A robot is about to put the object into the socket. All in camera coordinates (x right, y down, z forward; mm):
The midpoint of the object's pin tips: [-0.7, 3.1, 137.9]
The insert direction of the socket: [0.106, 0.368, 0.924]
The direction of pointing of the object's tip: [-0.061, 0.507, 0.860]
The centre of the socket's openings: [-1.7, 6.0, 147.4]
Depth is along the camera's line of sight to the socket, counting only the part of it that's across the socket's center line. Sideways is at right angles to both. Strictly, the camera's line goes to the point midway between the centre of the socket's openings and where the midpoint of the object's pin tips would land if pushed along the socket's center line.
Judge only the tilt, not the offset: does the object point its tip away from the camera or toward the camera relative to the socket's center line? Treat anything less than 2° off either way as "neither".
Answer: Toward
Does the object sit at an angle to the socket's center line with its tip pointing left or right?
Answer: Left
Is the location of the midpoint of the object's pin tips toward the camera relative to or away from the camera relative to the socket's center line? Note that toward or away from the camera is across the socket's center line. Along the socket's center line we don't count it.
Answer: Toward
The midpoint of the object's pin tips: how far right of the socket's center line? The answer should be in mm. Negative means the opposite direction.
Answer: 2
